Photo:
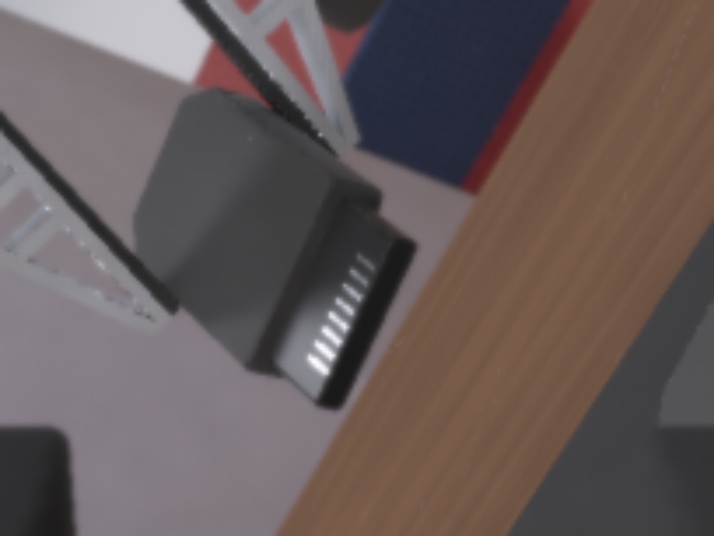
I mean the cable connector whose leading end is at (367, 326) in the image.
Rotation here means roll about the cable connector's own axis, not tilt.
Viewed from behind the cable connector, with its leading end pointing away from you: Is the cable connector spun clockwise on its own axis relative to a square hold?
yes
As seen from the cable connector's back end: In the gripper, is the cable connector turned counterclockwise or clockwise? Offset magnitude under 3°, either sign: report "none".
clockwise
